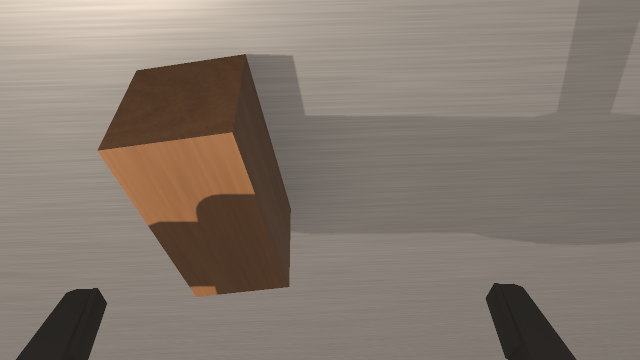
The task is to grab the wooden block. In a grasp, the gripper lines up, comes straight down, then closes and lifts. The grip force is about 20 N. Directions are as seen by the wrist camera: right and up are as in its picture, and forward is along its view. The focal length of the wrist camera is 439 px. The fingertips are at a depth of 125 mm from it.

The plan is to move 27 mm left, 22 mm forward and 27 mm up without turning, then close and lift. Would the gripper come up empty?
No.
